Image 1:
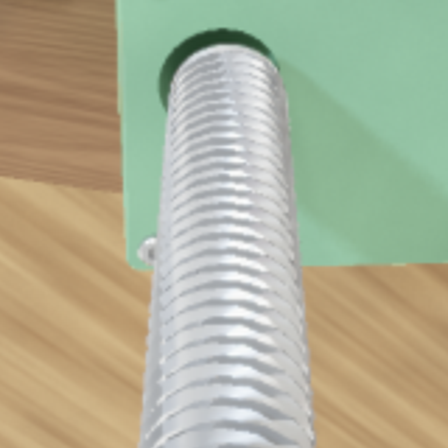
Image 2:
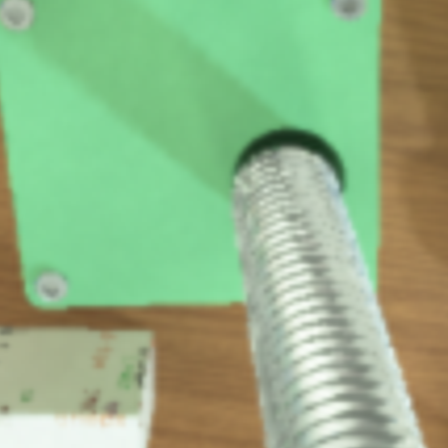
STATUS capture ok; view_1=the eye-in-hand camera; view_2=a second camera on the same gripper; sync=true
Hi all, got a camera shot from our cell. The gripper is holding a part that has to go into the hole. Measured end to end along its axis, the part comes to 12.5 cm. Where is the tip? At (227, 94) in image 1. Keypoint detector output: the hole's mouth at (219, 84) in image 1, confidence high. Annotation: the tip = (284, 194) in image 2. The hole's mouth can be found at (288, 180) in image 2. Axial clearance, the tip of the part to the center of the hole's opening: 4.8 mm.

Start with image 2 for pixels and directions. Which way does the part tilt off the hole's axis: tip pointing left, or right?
Left
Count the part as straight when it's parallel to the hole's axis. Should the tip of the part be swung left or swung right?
It should be swung right.
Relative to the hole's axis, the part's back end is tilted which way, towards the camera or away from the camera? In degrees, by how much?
Away, 1 degree
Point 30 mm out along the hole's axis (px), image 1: (237, 176)
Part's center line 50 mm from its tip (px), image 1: (227, 266)
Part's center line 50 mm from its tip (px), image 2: (320, 346)
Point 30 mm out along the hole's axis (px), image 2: (291, 258)
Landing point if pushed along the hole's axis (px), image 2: (284, 182)
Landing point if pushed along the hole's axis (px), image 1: (224, 81)
